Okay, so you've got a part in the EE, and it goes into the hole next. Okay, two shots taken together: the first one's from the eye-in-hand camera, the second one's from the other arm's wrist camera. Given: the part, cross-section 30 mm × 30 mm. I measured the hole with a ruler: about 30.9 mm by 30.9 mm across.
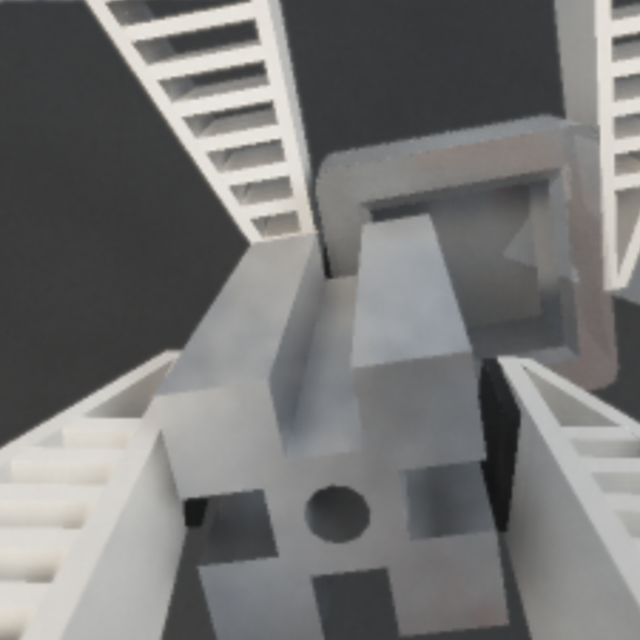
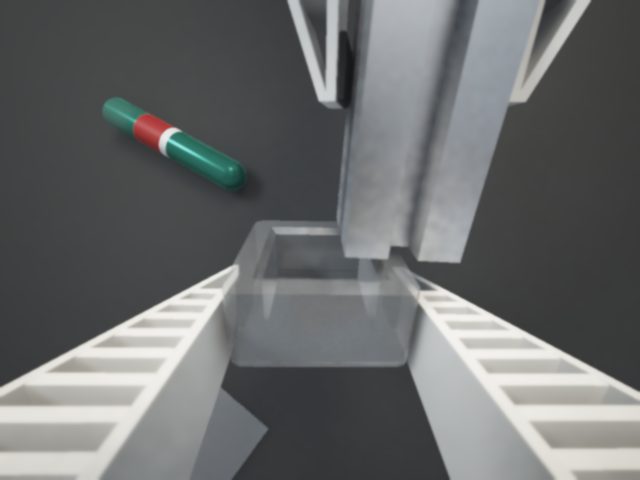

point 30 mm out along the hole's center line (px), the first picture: (504, 341)
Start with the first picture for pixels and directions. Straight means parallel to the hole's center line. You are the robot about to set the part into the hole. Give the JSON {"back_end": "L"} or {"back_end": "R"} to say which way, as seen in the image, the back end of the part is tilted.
{"back_end": "L"}
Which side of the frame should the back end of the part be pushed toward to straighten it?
Right
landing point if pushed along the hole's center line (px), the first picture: (354, 305)
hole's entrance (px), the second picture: (320, 248)
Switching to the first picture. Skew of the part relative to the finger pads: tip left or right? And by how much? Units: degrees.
right, 3°
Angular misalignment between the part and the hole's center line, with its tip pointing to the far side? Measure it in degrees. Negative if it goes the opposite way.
0
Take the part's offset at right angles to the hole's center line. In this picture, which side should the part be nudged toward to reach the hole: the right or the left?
It should be nudged toward the right.
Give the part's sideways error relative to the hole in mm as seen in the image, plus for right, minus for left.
-20.9 mm
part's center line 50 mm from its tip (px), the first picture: (342, 453)
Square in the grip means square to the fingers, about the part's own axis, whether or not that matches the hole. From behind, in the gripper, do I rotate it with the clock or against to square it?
with
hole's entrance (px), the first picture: (471, 282)
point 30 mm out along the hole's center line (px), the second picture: (323, 146)
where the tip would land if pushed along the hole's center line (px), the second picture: (387, 248)
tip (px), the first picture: (354, 312)
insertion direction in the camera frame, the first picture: [0.01, -0.29, 0.96]
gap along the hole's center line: 4.2 mm
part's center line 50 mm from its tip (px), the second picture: (424, 40)
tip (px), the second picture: (388, 236)
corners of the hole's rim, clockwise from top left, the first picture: (370, 212), (551, 180), (568, 350), (398, 377)
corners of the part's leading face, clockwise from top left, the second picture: (336, 217), (420, 222), (459, 262), (344, 257)
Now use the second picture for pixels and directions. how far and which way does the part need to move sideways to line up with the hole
20.6 mm left
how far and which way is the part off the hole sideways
20.6 mm right
